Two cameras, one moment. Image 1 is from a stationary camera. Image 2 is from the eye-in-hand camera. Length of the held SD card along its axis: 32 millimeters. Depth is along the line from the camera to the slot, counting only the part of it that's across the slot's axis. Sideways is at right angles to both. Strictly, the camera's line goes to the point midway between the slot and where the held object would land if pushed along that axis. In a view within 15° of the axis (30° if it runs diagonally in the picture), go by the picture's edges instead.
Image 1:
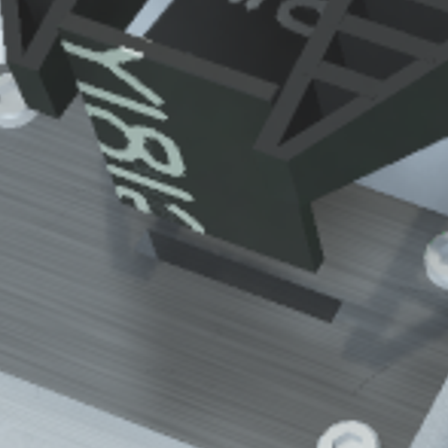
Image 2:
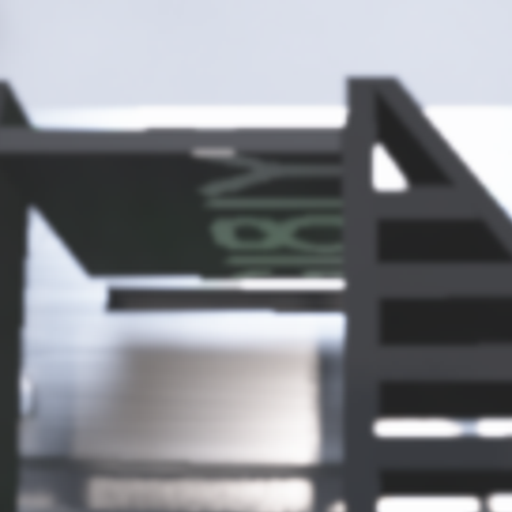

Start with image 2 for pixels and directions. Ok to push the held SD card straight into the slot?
Yes. It's lined up and straight, so push it straight in.
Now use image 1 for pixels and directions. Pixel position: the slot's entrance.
(237, 275)
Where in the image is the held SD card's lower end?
(222, 231)
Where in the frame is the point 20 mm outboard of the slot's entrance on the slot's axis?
(206, 176)
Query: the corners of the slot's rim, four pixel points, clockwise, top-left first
(146, 228), (343, 301), (330, 323), (133, 250)
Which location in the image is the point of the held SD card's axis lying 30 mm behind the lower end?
(171, 67)
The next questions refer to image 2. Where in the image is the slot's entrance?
(225, 299)
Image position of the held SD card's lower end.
(215, 271)
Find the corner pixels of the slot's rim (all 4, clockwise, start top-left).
(105, 283), (350, 285), (350, 315), (103, 313)
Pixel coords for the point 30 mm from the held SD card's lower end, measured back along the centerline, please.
(167, 149)
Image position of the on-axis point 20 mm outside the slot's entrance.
(200, 238)
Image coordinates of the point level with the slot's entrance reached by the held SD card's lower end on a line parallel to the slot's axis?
(226, 297)
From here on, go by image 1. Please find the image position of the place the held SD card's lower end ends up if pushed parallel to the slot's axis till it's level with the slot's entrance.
(236, 277)
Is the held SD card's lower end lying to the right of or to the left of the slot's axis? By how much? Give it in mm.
0 mm
